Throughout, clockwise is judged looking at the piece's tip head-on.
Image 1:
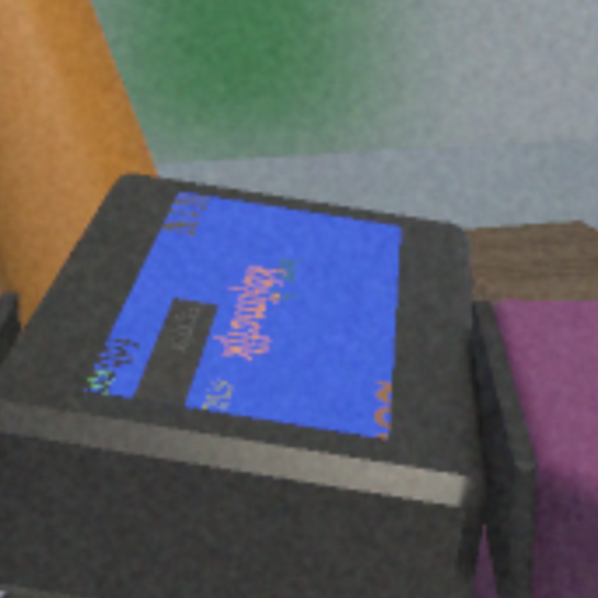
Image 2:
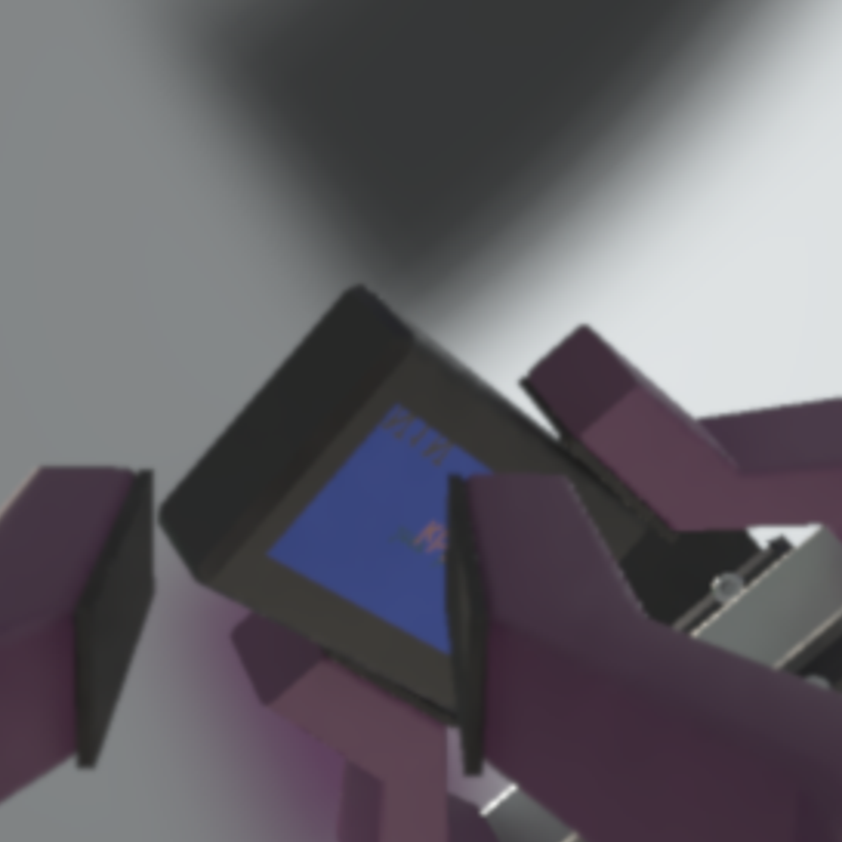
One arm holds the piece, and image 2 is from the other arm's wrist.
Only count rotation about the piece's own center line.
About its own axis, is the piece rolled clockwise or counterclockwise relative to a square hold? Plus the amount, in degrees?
7° counterclockwise

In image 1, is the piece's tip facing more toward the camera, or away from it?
Away

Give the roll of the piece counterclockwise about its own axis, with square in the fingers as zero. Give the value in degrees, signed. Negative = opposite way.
7
